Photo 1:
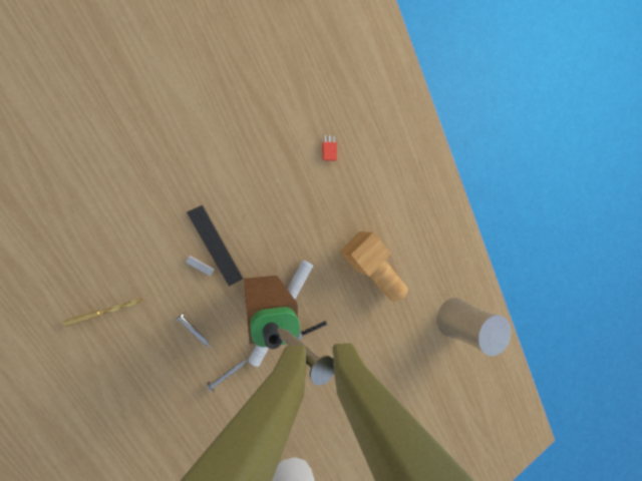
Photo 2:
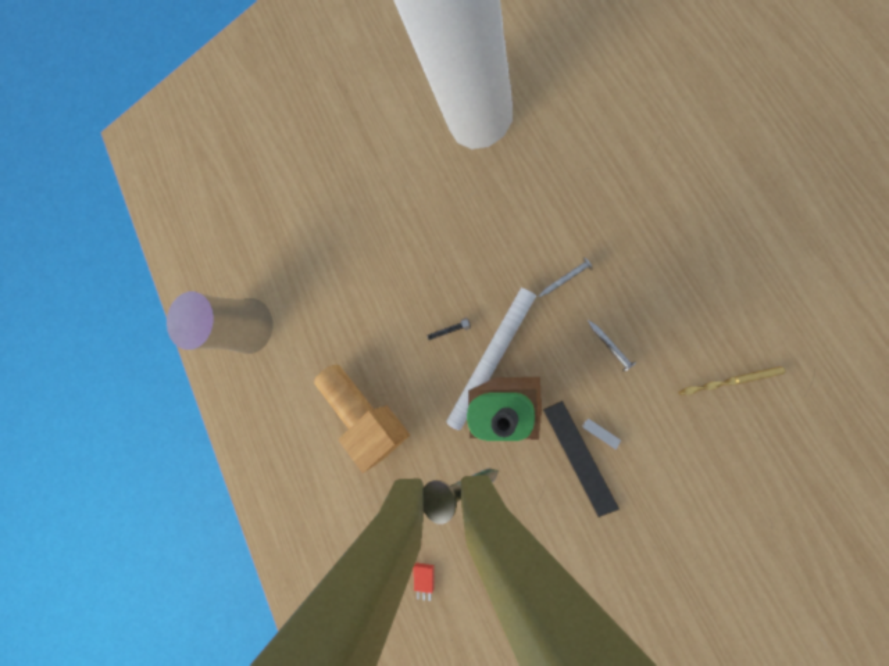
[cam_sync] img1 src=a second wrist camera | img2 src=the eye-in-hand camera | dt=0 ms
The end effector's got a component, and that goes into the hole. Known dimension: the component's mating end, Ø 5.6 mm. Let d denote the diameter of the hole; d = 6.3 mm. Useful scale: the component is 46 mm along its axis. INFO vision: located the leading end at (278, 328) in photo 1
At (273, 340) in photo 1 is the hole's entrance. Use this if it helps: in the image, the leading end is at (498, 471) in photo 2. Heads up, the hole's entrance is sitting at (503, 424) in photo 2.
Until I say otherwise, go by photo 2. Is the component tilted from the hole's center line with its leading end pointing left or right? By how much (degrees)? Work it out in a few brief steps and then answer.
Leading end at (498, 471)
30 mm back along its center line: (462, 489)
If it were straight, that would be at (486, 498)
The difference has a component of 25.1 px left
At about 3.01 px/mm, that's 25.1 / 3.01 = 8.3 mm
Its tail end leans asin(8.3 / 30) = 16° that way, so its leading end points right
=> right, 16 deg
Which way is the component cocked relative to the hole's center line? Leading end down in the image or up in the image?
down
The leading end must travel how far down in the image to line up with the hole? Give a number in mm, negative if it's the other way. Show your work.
Leading end at (498, 471), hole at (503, 424)
Gap along the axis ≈ 19.6 mm
Pushed straight in, it lands at (503, 458)
Its miss has a component of 33.4 px down in the image
Scale that way ≈ 2.25 px/mm
Offset = 33.4 / 2.25 = 14.8 mm
=> -14.8
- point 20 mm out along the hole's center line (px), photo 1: (278, 355)
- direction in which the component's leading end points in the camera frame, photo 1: [-0.54, -0.11, 0.83]
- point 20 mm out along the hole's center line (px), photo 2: (497, 433)
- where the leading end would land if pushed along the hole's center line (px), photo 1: (273, 317)
